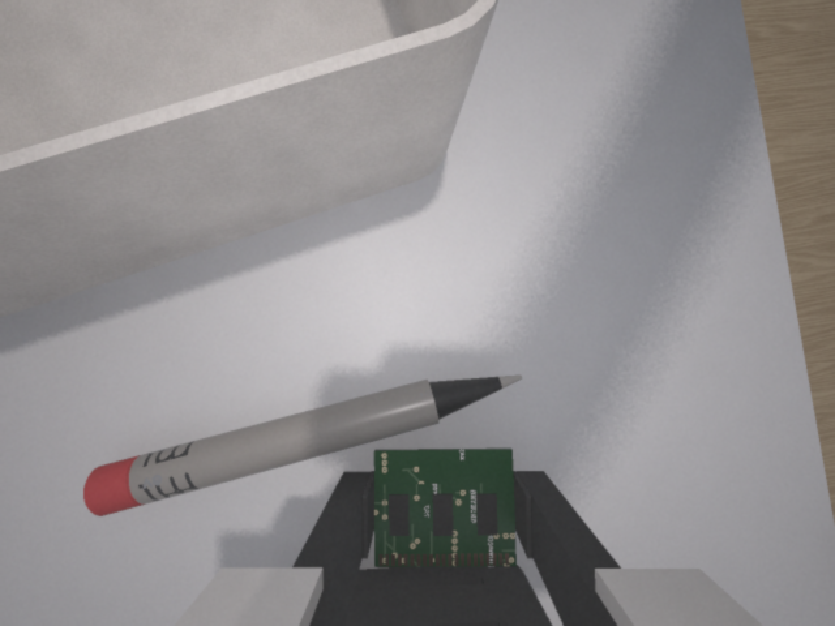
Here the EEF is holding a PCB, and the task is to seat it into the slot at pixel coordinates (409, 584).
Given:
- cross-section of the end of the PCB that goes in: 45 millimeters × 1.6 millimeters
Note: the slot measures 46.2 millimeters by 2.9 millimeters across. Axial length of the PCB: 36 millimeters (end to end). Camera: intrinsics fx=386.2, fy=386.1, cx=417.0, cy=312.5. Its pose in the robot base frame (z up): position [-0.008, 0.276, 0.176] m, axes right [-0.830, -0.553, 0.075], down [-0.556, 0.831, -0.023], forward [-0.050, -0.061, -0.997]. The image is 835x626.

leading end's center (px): [445, 565]
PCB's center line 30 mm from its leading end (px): [443, 468]
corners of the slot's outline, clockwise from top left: [333, 586], [482, 577], [484, 583], [332, 592]
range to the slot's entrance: 14.5 cm
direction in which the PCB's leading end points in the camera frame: [0.01, 1.00, -0.08]
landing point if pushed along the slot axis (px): [445, 575]
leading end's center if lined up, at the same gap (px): [409, 574]
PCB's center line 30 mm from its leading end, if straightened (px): [444, 470]

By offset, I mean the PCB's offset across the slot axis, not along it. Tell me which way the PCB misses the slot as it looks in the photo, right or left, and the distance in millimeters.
Right, 11.3 millimeters

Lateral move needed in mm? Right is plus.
-11.3 mm

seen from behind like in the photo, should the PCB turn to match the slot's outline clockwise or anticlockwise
anticlockwise

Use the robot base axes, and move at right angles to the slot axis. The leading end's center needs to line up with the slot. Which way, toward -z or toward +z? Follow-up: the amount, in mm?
+z, 3.2 mm

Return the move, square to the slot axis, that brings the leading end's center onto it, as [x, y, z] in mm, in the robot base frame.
[9.6, 6.6, 3.2]

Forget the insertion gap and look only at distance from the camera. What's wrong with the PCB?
Too far from the camera.

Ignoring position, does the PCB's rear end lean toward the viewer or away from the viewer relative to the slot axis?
away

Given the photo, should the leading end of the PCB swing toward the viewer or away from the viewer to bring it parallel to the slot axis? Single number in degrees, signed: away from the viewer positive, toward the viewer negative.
4

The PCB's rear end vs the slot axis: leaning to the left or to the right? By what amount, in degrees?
0 deg

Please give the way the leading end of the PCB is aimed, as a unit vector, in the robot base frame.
[-0.56, 0.83, 0.06]
